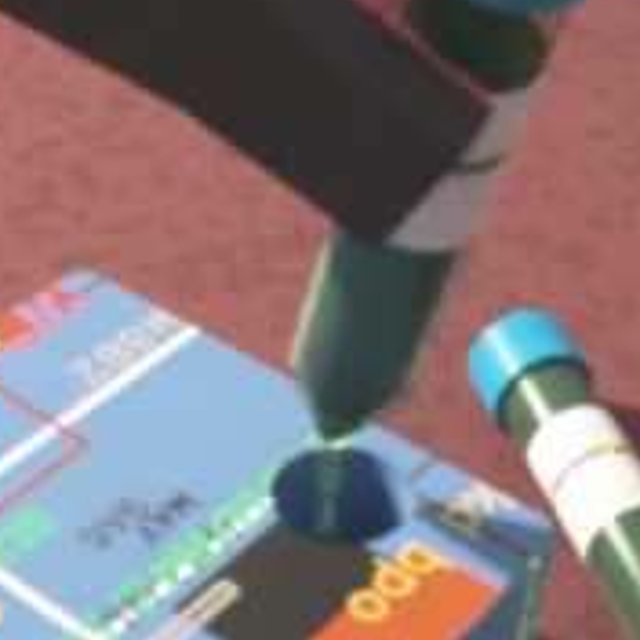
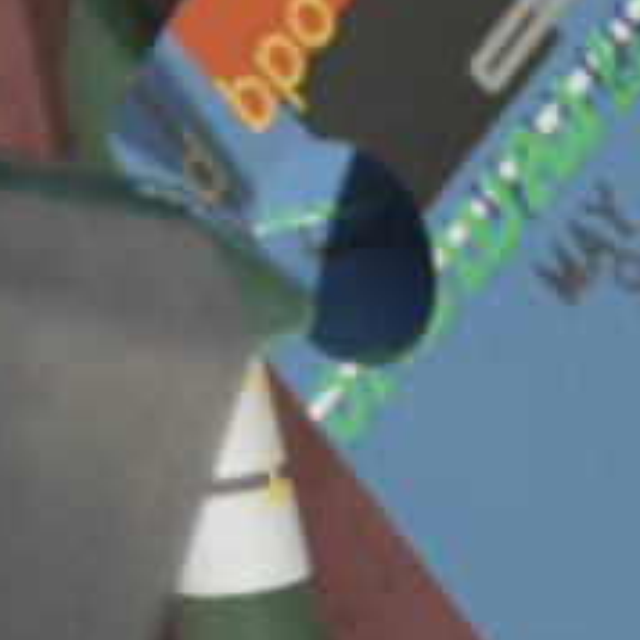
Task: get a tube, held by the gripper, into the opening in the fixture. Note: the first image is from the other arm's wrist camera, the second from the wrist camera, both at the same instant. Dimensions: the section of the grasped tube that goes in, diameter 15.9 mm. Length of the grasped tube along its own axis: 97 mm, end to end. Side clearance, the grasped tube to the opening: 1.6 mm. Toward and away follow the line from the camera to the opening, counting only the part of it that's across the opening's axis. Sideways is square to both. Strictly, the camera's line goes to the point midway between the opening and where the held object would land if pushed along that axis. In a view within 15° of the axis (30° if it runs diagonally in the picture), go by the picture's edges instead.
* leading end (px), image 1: [330, 430]
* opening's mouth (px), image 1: [341, 494]
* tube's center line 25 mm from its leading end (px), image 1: [371, 317]
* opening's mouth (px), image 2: [342, 253]
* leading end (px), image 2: [298, 310]
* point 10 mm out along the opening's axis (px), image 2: [265, 270]
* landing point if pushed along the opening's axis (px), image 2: [361, 295]
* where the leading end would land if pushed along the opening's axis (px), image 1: [326, 477]
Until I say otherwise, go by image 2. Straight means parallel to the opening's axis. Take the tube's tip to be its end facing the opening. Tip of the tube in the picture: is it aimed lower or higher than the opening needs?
lower
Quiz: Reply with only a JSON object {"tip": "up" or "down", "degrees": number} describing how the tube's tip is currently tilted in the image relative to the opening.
{"tip": "down", "degrees": 17}
